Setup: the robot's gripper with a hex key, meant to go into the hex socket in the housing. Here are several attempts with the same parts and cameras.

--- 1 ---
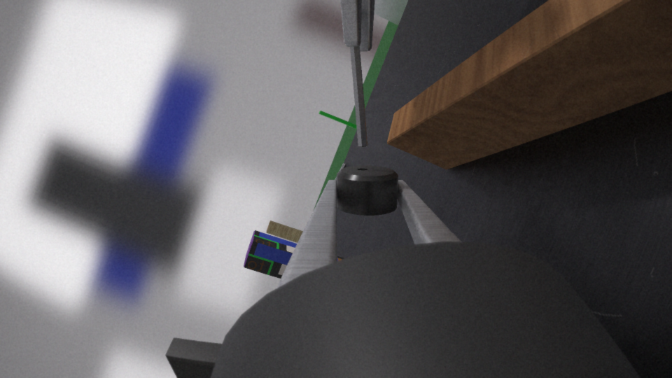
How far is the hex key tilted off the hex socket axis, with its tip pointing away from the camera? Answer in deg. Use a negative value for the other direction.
0
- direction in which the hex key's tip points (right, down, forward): [0.08, 0.97, 0.24]

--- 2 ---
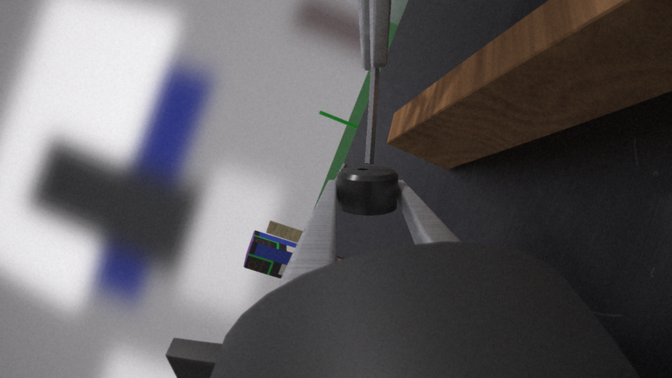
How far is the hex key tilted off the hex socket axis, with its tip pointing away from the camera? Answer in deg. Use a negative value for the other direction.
-9
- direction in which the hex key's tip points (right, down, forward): [-0.07, 0.99, 0.09]

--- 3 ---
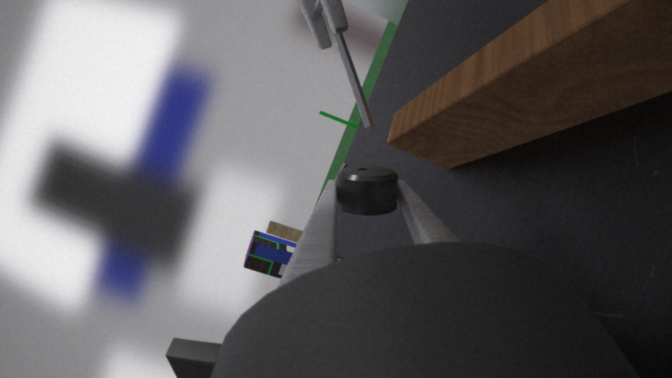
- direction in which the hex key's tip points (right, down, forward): [0.32, 0.92, 0.22]

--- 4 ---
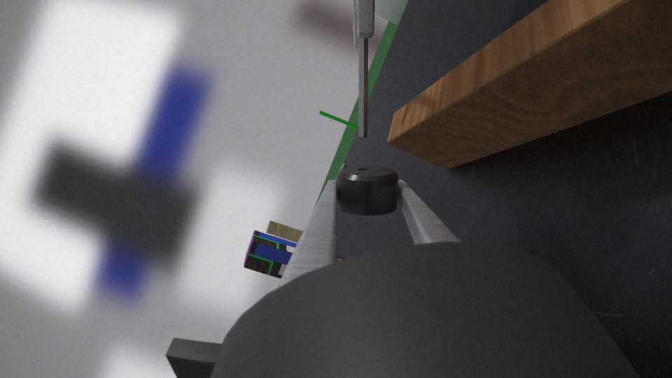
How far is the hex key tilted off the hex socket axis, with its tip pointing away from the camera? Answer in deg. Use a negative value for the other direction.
0
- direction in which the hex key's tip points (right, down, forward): [0.00, 0.97, 0.25]

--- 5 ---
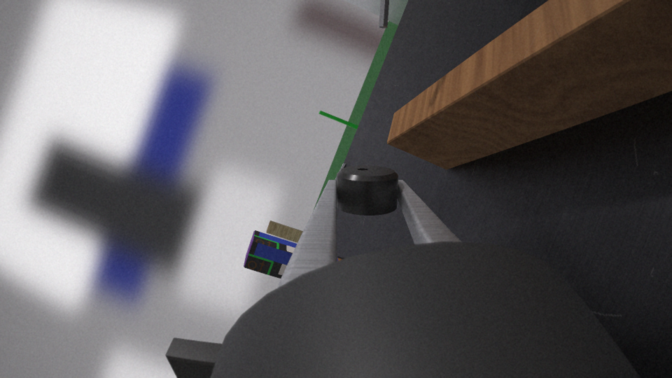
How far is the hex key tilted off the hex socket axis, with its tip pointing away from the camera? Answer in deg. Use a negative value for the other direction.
0
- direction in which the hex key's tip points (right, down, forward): [-0.08, 0.96, 0.26]

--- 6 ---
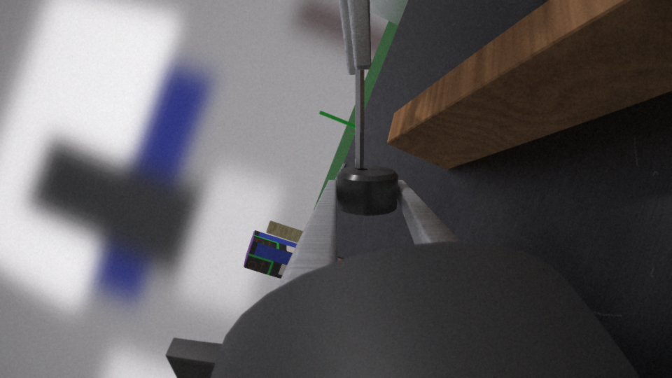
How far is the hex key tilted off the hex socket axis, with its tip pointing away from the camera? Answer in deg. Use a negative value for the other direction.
3
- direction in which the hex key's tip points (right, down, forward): [0.01, 0.96, 0.29]

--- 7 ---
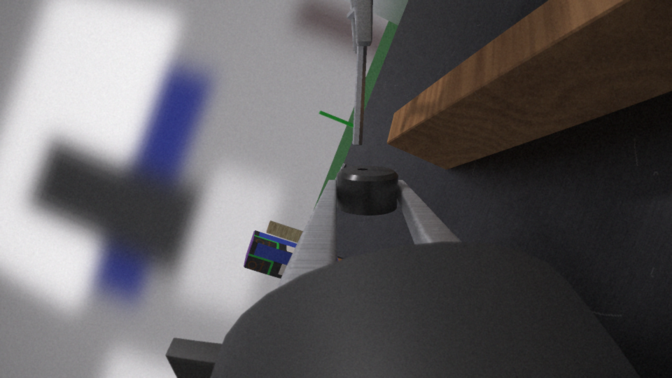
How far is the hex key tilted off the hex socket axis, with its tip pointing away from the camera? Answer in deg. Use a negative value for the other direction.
-1
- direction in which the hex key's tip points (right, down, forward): [-0.04, 0.97, 0.23]

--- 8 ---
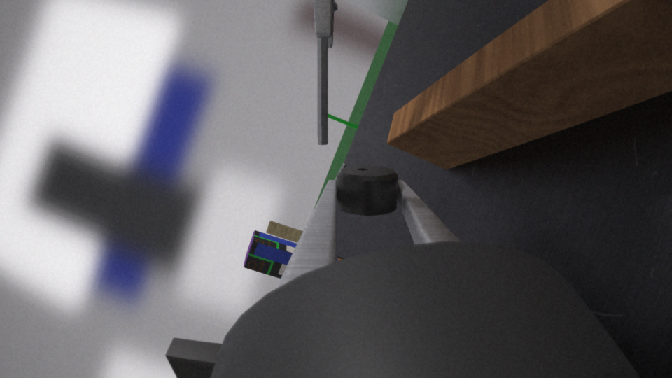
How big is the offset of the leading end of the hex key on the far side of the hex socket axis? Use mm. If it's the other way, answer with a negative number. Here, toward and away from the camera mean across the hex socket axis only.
-10
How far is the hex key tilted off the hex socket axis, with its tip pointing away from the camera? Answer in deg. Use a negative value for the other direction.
0
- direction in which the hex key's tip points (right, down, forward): [0.00, 0.97, 0.25]
